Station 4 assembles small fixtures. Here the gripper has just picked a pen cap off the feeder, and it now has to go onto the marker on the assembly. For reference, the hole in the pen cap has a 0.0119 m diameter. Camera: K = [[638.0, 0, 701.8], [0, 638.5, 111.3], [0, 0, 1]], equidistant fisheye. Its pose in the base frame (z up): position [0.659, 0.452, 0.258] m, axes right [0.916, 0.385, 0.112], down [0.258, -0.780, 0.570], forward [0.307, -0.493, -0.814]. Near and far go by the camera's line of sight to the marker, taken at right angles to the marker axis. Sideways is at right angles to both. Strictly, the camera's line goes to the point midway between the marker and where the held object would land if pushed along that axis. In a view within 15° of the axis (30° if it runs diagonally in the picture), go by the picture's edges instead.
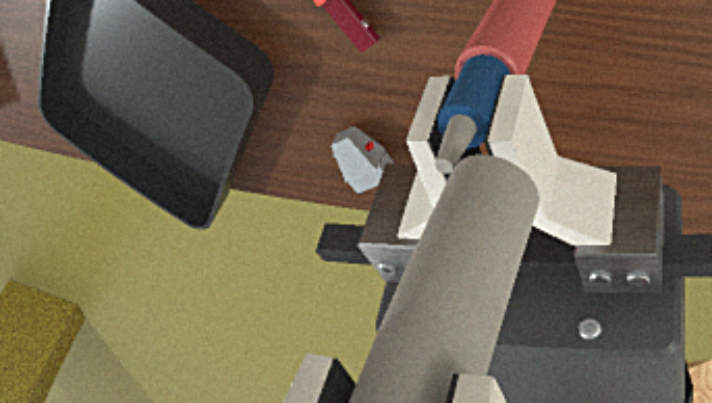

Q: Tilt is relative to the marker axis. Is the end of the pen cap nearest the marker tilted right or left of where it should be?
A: right
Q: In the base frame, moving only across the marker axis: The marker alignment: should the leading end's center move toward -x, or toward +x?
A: -x
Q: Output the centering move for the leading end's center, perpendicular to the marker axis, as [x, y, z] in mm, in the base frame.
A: [-9.2, 0.8, -0.8]
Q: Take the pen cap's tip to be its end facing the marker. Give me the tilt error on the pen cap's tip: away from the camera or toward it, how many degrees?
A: Toward the camera, 3°
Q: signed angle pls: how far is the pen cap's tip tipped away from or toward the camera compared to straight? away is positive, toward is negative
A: -3°
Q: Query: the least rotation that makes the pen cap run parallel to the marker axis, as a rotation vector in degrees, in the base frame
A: [-3, 2, 0]
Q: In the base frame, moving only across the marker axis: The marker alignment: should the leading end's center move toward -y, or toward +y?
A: +y
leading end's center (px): (494, 189)
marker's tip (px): (443, 166)
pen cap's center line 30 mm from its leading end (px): (436, 341)
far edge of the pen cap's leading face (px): (482, 217)
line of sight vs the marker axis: 44 degrees
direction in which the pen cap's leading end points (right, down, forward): [0.04, -0.59, 0.81]
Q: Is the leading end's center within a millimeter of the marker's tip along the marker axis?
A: yes
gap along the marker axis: 0.6 mm
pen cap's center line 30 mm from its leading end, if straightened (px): (446, 339)
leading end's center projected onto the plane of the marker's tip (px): (495, 187)
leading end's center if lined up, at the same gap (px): (442, 168)
